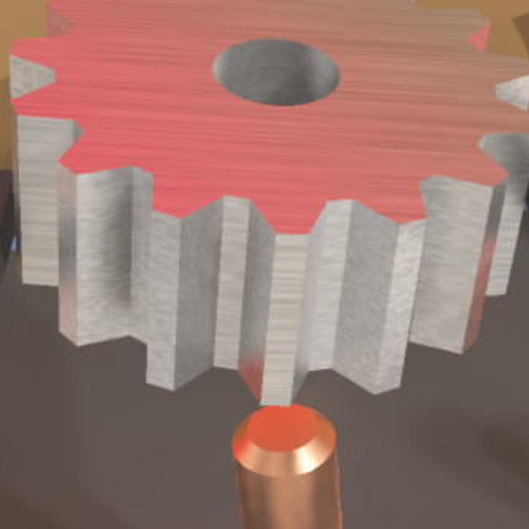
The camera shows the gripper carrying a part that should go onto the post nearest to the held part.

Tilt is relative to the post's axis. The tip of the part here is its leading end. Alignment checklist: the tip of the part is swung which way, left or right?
left
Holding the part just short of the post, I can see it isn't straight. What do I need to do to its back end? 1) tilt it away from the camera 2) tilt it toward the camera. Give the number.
1
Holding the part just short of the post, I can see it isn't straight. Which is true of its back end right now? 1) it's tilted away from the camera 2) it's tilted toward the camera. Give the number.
2
